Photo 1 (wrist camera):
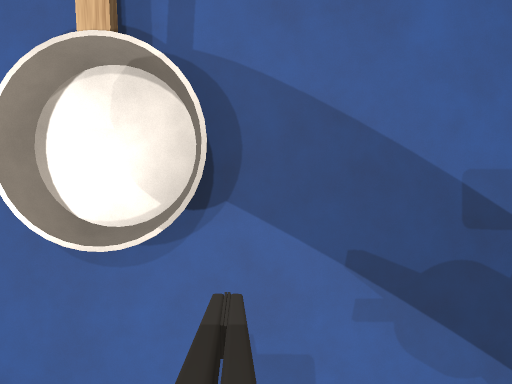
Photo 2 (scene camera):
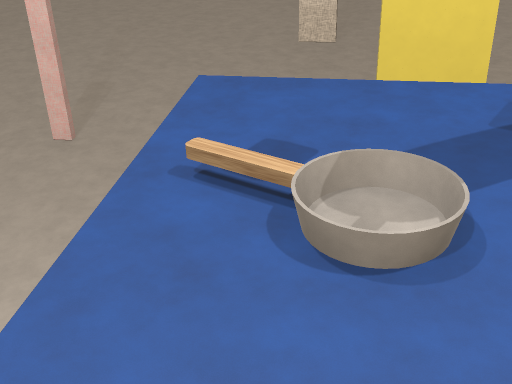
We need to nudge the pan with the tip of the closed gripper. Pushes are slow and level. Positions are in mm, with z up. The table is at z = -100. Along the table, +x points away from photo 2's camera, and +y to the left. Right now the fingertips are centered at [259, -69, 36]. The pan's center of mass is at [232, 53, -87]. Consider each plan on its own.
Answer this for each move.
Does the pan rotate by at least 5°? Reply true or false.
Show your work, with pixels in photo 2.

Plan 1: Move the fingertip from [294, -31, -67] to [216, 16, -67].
Center of mass: [364, 208]
Path: [446, 153] to [414, 196]
Looking along the push, its line passes 40 mm left of the center of mass.
Pushing on the left turns it clockwise.
Answer: true

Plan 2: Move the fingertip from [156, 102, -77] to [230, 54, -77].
Center of mass: [364, 208]
Path: [314, 250] to [364, 199]
The line of the push goes through the center of mass.
That leaves almost no lever to turn it.
Answer: false

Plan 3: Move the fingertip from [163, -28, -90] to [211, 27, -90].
Center of mass: [364, 208]
Path: [487, 256] to [400, 223]
Looking along the push, its line passes 1 mm right of the center of mass.
That leaves almost no lever to turn it.
Answer: false
